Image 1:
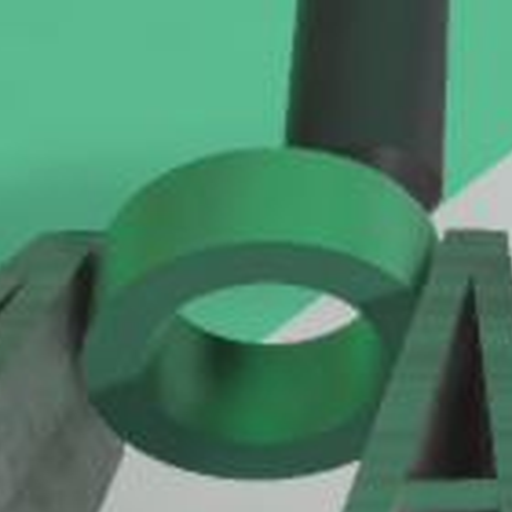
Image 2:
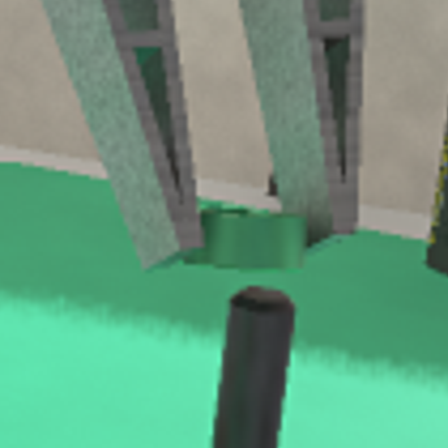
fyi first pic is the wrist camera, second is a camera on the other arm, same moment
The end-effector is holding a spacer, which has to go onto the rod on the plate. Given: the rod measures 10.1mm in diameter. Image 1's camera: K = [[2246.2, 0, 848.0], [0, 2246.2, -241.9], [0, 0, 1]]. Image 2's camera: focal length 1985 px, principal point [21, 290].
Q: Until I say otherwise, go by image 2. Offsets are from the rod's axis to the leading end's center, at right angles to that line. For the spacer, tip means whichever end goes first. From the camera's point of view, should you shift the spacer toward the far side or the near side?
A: The far side
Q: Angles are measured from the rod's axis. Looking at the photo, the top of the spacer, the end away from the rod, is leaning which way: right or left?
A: left
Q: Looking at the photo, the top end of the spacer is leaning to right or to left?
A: left
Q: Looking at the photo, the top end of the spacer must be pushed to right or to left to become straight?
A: right
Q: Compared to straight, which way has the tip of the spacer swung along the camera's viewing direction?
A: Toward the camera
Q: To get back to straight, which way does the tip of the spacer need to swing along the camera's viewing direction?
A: Away from the camera
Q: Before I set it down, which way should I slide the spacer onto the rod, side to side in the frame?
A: Right
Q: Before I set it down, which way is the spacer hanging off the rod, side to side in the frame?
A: Left
